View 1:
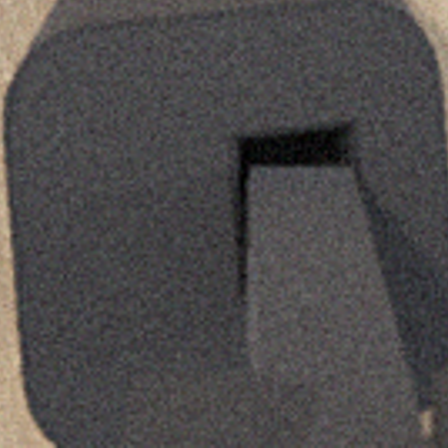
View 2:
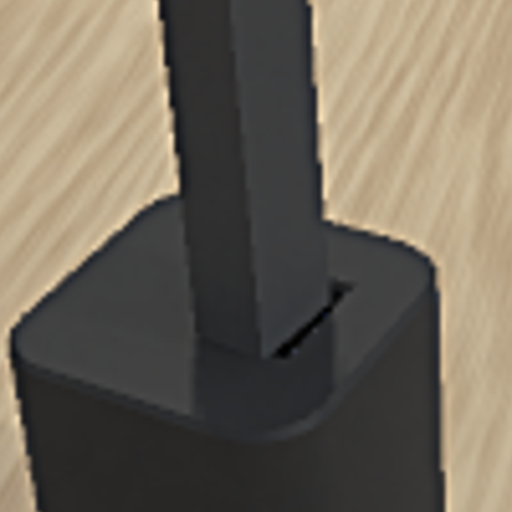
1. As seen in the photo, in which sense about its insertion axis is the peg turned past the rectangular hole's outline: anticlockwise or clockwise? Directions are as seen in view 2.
clockwise

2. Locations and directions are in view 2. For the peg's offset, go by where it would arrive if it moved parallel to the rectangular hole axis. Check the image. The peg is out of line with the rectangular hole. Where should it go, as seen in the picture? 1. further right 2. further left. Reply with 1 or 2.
1

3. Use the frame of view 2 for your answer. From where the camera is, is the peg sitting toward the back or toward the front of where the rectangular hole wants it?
front

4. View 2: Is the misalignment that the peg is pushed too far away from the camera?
No
